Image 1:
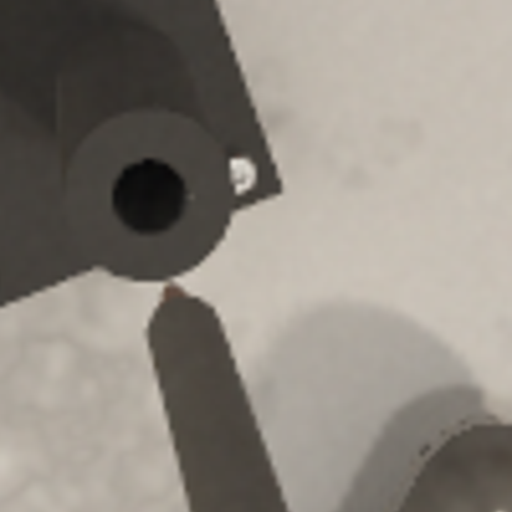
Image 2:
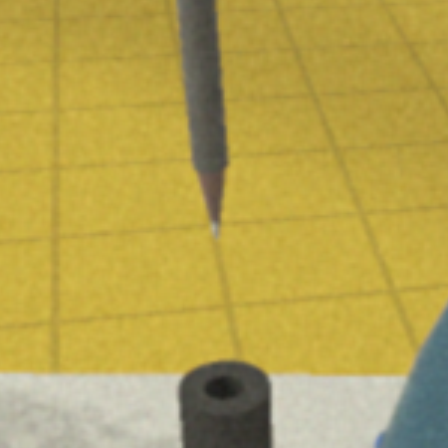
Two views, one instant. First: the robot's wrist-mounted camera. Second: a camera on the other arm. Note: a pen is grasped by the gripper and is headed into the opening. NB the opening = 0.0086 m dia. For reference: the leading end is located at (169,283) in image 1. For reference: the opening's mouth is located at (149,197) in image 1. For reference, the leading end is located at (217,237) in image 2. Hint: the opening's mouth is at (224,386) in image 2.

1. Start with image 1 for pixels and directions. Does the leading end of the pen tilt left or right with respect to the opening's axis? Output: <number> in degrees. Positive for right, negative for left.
-1
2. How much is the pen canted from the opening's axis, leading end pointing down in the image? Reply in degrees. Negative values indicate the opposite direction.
-1
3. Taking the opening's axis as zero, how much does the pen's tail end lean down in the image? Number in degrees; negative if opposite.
1
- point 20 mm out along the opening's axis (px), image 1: (158,240)
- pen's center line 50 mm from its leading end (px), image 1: (223,460)
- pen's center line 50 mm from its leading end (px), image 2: (196,0)
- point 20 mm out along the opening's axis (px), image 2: (220,309)
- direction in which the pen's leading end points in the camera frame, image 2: [-0.01, 0.85, 0.53]
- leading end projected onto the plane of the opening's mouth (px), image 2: (224,386)
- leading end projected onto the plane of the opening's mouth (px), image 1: (149,196)
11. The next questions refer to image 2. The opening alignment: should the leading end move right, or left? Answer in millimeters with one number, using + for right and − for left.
0.0
